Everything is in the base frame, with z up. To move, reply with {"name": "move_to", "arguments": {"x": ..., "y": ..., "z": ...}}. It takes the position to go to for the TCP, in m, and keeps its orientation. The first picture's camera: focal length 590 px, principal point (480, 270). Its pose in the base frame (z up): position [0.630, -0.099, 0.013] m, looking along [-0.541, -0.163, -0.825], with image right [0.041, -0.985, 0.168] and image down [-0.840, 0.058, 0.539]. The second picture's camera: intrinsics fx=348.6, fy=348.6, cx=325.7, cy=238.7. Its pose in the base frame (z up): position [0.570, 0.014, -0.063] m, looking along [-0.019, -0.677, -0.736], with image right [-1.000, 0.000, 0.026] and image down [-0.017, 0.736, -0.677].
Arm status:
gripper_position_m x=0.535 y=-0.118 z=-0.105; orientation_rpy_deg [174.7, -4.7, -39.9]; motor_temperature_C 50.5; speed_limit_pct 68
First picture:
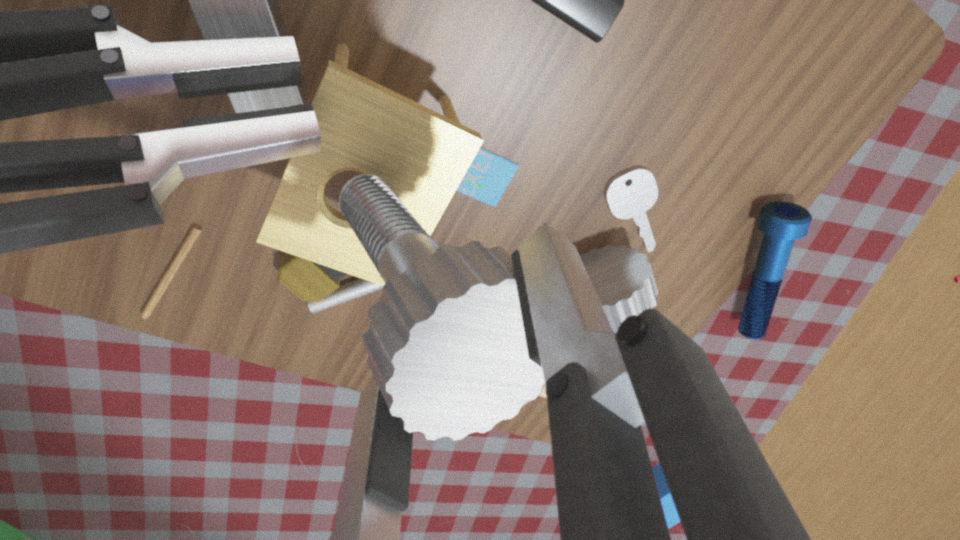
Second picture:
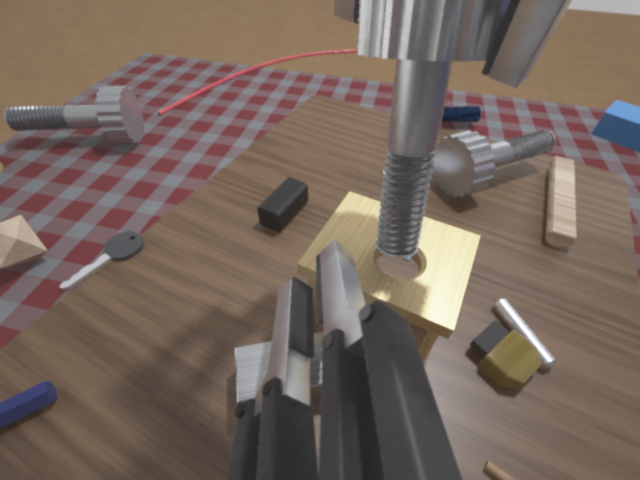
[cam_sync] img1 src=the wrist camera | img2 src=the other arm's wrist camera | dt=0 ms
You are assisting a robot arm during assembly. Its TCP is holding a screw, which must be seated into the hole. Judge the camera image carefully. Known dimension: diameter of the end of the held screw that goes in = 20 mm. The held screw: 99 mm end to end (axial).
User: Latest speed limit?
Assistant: 68%
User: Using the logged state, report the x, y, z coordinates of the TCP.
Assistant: x=0.535 y=-0.118 z=-0.105
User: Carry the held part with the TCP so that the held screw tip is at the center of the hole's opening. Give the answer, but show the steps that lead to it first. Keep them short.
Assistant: Now at x=0.535 y=-0.118 z=-0.105
Move by x=-0.002 y=0.005 z=-0.003
x: 0.535 - 0.002 = 0.533
y: -0.118 + 0.005 = -0.113
z: -0.105 - 0.003 = -0.108
So: {"name": "move_to", "arguments": {"x": 0.533, "y": -0.113, "z": -0.108}}
